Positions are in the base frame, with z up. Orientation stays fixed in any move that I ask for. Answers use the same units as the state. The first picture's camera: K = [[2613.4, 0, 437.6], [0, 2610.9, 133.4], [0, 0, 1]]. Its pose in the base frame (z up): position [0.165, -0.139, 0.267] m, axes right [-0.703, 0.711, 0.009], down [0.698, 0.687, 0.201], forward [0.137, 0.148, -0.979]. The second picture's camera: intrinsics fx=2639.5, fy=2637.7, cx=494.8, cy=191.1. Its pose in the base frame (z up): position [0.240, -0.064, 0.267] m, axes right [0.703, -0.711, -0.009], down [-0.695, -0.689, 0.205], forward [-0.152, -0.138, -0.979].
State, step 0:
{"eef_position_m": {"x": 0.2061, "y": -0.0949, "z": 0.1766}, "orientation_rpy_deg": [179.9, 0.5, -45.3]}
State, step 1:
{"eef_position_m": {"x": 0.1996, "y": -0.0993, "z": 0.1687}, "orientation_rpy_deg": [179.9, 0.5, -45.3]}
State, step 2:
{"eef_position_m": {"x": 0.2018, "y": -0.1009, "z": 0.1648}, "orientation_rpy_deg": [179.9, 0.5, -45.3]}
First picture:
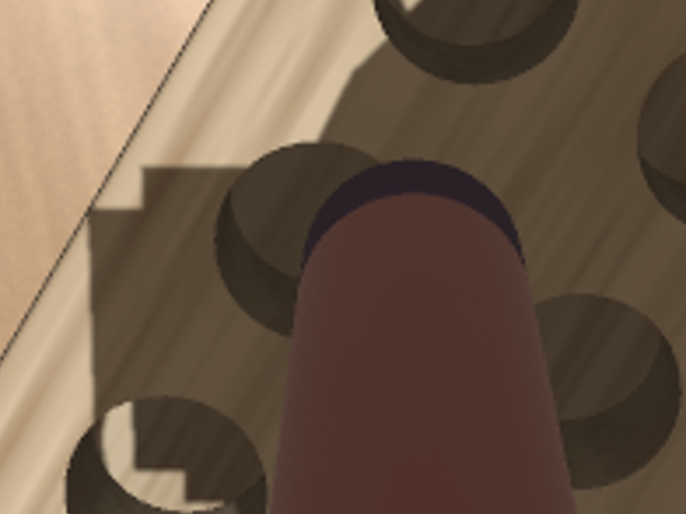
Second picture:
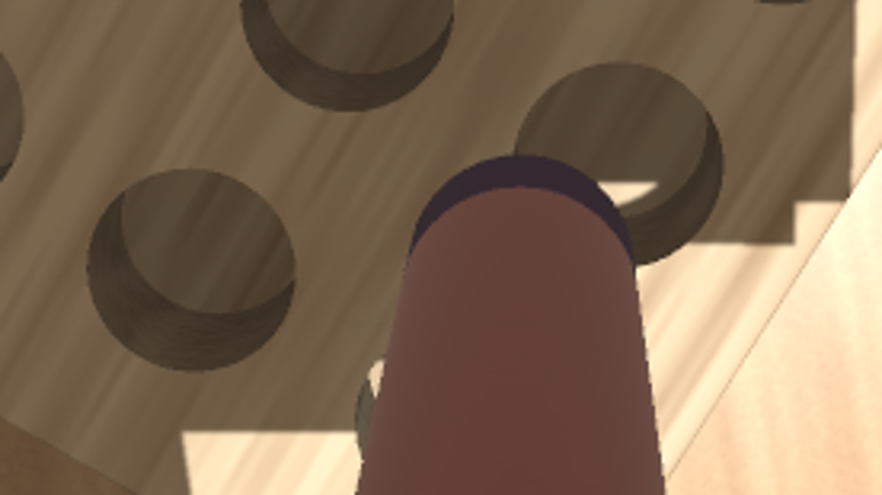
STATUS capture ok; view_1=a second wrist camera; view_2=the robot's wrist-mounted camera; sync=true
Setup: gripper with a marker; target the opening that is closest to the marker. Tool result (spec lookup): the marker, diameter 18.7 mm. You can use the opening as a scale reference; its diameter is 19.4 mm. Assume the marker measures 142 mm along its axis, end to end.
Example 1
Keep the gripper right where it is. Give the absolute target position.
{"x": 0.2018, "y": -0.1009, "z": 0.1648}
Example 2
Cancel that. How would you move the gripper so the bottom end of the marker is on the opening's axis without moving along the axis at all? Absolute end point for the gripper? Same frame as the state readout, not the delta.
{"x": 0.2106, "y": -0.1047, "z": 0.1648}
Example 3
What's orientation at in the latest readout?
[179.9, 0.5, -45.3]
